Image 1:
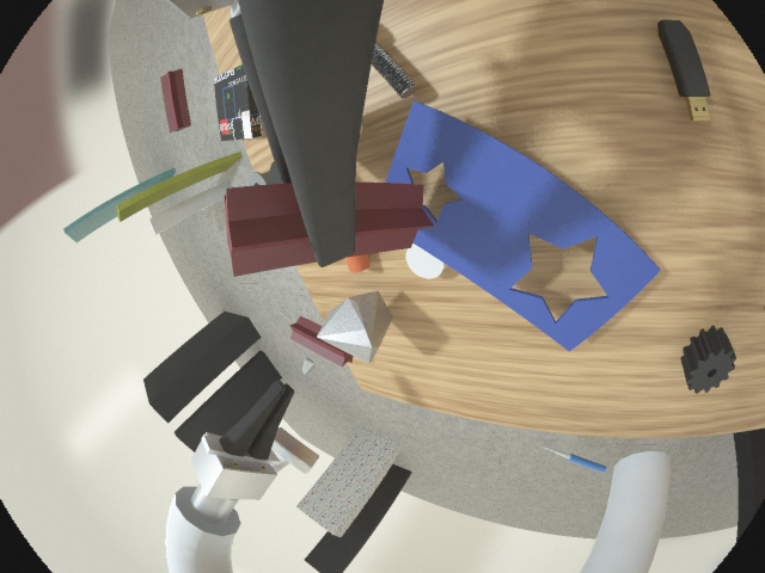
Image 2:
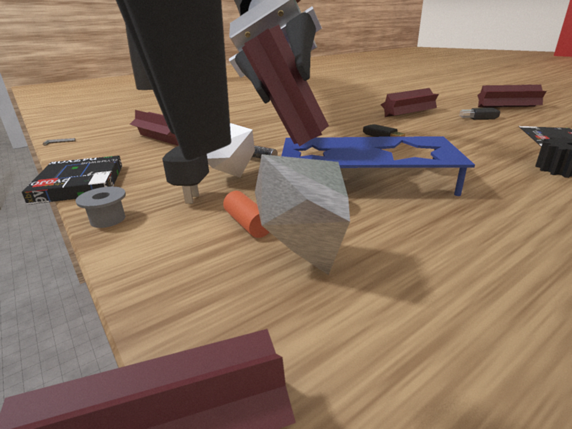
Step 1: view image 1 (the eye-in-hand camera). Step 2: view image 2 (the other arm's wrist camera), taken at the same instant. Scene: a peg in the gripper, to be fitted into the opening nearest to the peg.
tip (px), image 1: (410, 214)
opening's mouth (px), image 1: (430, 191)
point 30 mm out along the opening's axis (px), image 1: (403, 209)
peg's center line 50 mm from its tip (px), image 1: (310, 220)
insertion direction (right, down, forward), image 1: [0.51, -0.54, 0.67]
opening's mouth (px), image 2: (312, 150)
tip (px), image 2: (311, 136)
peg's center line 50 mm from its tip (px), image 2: (280, 77)
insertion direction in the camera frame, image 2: [0.03, 0.88, 0.47]
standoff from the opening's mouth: 14.7 mm
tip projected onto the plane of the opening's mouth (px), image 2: (311, 154)
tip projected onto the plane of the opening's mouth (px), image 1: (422, 205)
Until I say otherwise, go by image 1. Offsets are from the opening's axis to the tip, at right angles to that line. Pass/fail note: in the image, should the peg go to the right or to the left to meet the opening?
To the right
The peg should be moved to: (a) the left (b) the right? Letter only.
b
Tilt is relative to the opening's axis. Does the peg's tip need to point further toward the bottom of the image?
No
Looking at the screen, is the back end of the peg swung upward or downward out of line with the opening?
upward
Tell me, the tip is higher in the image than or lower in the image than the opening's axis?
lower
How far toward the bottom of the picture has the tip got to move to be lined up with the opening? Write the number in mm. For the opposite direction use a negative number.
-8.4
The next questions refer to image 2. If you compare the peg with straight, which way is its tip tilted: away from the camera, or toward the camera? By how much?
Toward the camera, 3 degrees
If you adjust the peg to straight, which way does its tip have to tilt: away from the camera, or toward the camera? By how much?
Away from the camera, 3 degrees
